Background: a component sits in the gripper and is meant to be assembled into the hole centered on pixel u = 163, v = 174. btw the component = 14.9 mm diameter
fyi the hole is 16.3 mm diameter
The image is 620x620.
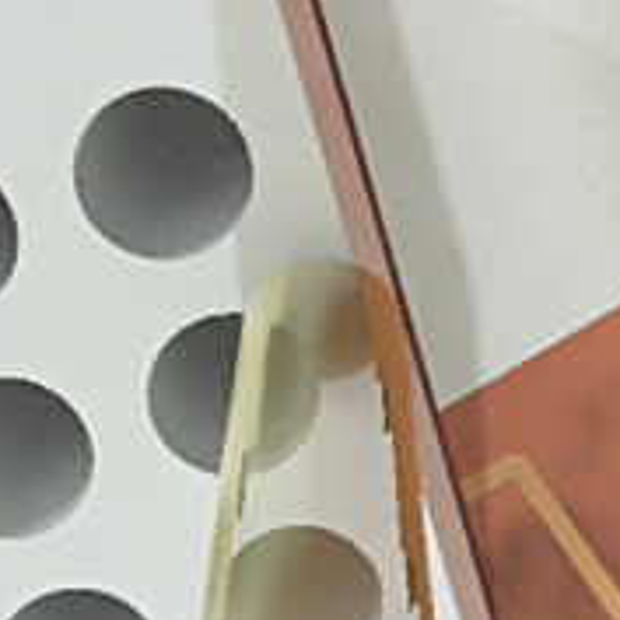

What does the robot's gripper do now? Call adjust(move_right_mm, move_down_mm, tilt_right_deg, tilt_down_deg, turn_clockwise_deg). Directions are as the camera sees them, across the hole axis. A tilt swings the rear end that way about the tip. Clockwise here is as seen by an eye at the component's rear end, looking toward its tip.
adjust(-14.1, -14.9, -1, -2, 0)
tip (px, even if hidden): (323, 331)
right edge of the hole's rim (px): (253, 172)
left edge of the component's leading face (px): (250, 333)
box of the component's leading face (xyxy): [251, 262, 395, 398]
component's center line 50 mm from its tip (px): (318, 562)
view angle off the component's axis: 18°
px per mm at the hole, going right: 11.1
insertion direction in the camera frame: [-0.11, -0.23, 0.97]

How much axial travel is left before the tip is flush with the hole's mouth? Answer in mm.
Unclear when looking along the axis: roughly 0 to 18 mm. A look from the side would help.
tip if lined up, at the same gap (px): (161, 178)
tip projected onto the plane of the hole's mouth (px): (323, 326)
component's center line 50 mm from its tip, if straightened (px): (311, 535)
